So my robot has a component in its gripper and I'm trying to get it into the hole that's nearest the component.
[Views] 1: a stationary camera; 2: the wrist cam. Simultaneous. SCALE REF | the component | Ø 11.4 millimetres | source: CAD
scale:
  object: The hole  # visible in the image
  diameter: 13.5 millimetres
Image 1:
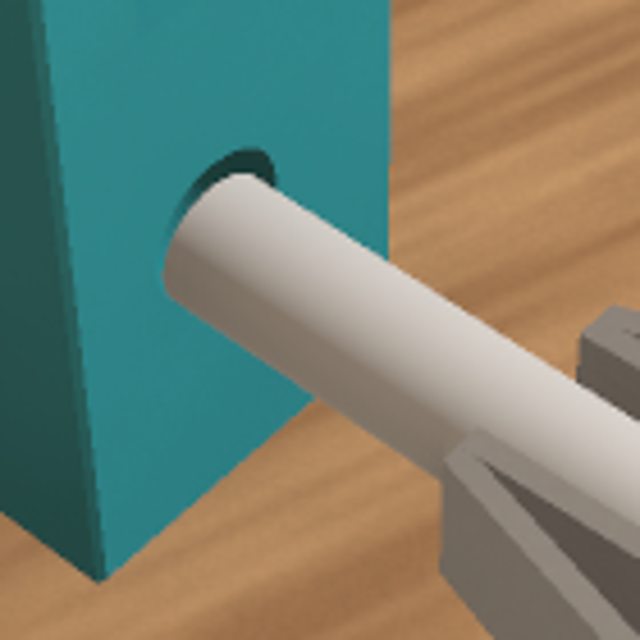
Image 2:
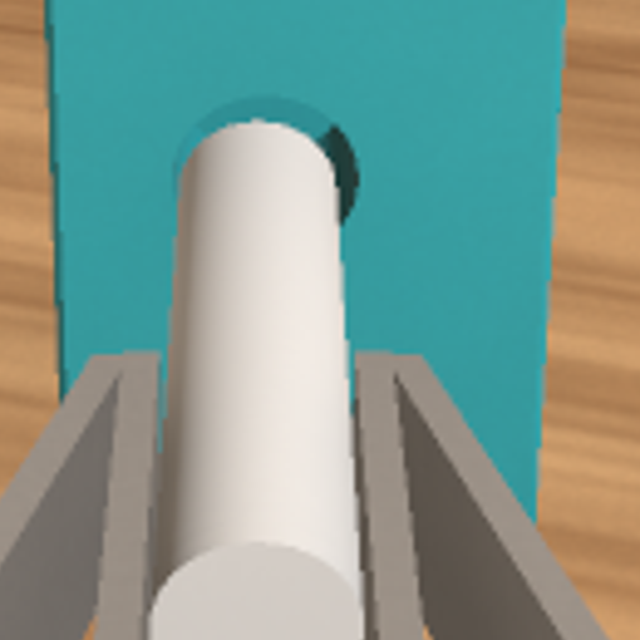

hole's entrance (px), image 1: (217,225)
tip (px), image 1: (214,238)
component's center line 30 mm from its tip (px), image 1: (518,439)
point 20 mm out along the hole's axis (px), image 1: (416,354)
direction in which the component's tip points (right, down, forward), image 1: [-0.73, -0.49, 0.47]
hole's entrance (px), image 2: (265,179)
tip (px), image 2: (257,190)
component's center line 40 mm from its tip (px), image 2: (257,560)
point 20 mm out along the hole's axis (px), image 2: (267,336)
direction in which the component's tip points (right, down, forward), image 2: [0.01, -0.37, 0.93]
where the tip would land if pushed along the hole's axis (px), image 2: (257,189)
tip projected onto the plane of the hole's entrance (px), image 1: (212,237)
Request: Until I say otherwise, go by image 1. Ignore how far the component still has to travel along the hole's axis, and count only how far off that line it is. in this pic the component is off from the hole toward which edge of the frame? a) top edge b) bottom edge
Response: b
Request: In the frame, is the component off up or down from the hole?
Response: down
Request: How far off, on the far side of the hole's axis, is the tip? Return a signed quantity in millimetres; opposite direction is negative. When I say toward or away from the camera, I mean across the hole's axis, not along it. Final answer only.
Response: 0.4
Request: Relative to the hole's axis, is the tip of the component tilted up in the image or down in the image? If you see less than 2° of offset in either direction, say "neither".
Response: neither
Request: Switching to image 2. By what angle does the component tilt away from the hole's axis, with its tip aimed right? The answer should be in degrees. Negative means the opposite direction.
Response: 0
